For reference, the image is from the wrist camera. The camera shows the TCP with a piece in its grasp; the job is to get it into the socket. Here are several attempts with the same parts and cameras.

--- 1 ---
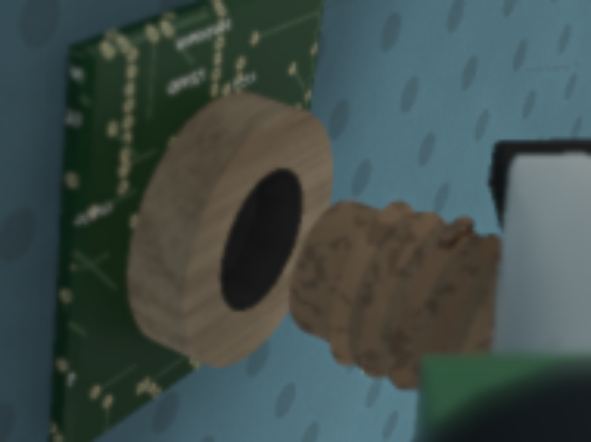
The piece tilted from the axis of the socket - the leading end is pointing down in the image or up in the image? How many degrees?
0°
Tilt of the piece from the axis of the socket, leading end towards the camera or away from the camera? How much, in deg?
0°
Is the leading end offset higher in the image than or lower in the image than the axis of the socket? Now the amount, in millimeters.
0.0 mm
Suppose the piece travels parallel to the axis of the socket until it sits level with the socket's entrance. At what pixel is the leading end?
[263, 240]
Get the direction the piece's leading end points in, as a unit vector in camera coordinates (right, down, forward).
[-0.82, -0.32, 0.47]
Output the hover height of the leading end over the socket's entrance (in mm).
7.3

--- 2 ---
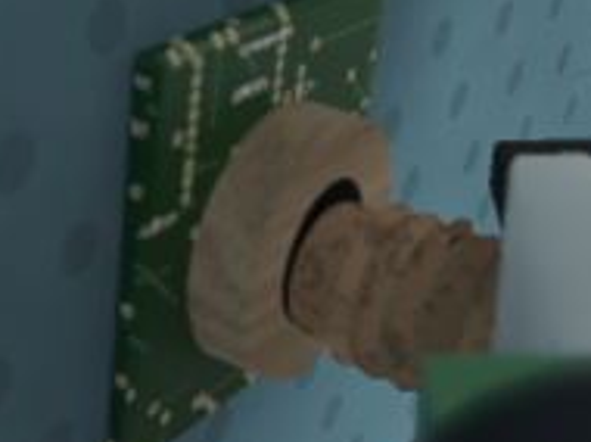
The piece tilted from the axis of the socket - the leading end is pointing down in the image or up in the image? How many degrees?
0°
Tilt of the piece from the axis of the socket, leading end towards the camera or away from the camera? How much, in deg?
1° away
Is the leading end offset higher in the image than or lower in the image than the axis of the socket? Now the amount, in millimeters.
1.3 mm lower
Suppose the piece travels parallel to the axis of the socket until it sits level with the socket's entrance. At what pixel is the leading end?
[322, 265]
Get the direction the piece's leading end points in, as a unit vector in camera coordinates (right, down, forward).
[-0.82, -0.31, 0.49]
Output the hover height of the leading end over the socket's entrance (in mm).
0.3

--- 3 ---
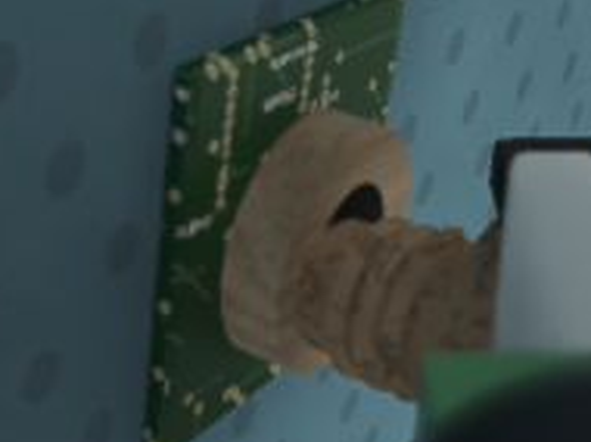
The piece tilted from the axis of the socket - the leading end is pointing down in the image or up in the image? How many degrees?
2° down
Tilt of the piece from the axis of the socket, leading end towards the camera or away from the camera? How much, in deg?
12° away
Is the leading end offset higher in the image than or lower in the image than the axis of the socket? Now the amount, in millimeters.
3.5 mm lower
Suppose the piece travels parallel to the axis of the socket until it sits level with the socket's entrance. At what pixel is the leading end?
[322, 278]
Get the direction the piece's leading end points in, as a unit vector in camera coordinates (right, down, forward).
[-0.73, -0.24, 0.64]
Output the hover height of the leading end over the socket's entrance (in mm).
1.5

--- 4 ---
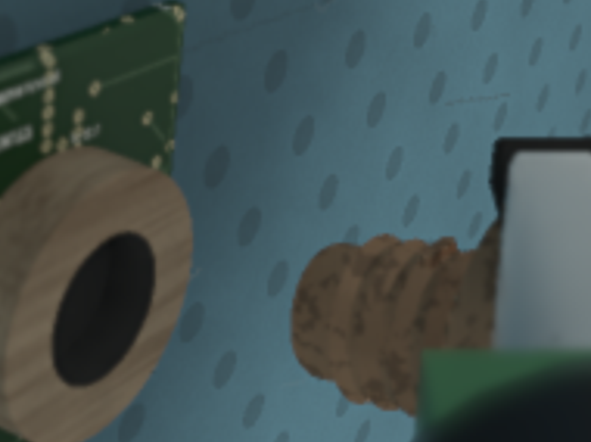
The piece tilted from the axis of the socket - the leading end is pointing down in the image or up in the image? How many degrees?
9° down
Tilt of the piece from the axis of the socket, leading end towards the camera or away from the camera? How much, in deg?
9° away
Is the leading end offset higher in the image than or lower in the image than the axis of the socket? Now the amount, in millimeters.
8.5 mm higher
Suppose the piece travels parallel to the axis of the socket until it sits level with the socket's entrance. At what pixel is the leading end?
[228, 269]
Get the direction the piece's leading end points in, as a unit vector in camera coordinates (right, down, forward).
[-0.80, -0.13, 0.58]
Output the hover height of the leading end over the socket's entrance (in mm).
12.1

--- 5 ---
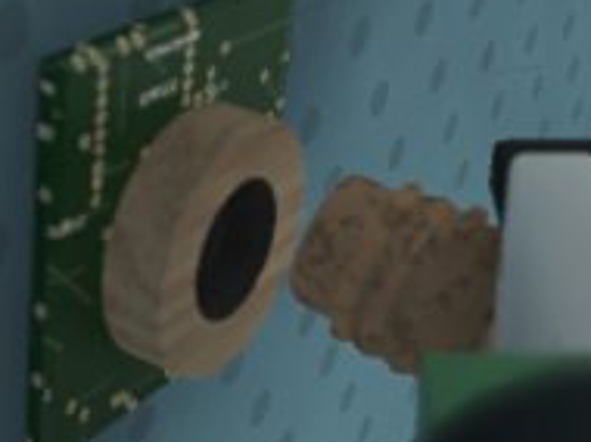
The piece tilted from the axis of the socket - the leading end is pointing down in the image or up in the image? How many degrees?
7° up
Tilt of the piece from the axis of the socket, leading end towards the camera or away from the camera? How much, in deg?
5° towards
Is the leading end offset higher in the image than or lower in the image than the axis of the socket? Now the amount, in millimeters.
4.3 mm higher
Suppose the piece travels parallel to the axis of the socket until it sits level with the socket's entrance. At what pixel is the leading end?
[246, 208]
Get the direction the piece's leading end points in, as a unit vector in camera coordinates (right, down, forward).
[-0.83, -0.43, 0.36]
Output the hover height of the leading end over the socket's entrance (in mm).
9.2

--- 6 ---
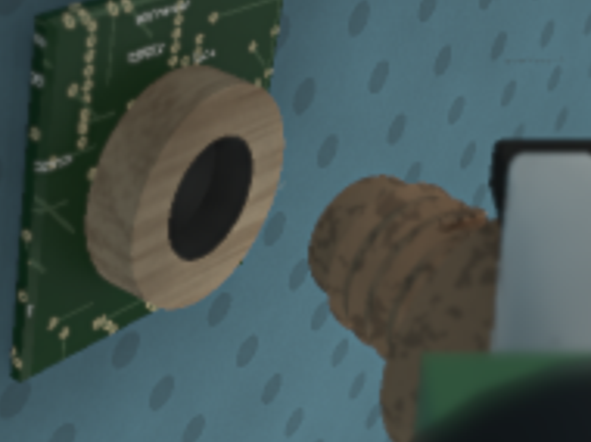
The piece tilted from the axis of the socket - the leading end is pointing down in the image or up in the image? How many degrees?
9° up
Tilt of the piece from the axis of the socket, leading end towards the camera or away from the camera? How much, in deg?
15° away
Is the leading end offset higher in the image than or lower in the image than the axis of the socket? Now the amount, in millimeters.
3.4 mm higher
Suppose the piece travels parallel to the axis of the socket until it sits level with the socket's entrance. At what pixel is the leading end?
[202, 161]
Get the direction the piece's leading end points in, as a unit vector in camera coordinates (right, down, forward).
[-0.56, -0.45, 0.69]
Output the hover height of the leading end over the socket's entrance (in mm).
20.9

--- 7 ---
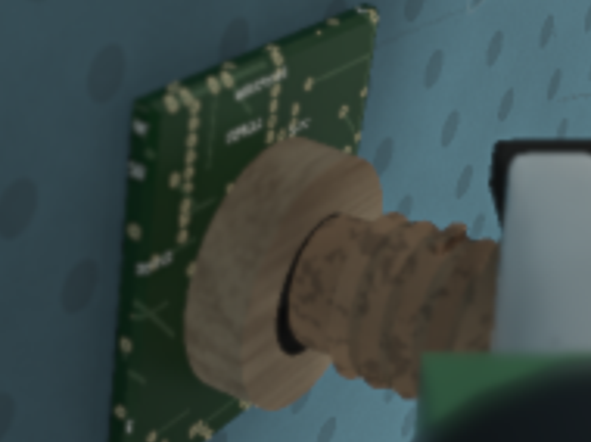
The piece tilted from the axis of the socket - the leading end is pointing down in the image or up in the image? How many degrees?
3° down
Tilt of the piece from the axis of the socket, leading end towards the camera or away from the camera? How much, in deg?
4° away
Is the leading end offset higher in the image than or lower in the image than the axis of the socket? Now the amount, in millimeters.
0.8 mm higher
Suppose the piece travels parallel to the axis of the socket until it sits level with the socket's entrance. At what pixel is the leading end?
[310, 274]
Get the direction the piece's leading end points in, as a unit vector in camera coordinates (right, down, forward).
[-0.81, -0.25, 0.52]
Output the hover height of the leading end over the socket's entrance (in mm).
1.7

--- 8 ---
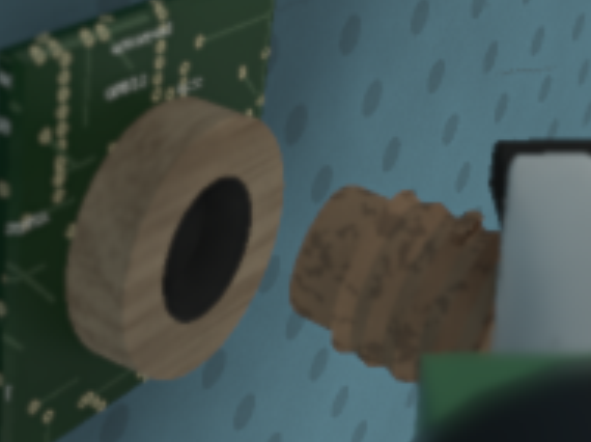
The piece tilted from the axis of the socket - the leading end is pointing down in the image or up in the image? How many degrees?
3° up
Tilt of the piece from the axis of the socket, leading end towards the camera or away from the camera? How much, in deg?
6° towards
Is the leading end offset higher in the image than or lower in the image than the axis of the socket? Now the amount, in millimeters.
4.3 mm higher
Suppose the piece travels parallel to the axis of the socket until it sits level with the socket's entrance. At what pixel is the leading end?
[239, 216]
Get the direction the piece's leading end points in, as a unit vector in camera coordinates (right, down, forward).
[-0.84, -0.39, 0.37]
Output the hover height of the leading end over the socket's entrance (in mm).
9.9
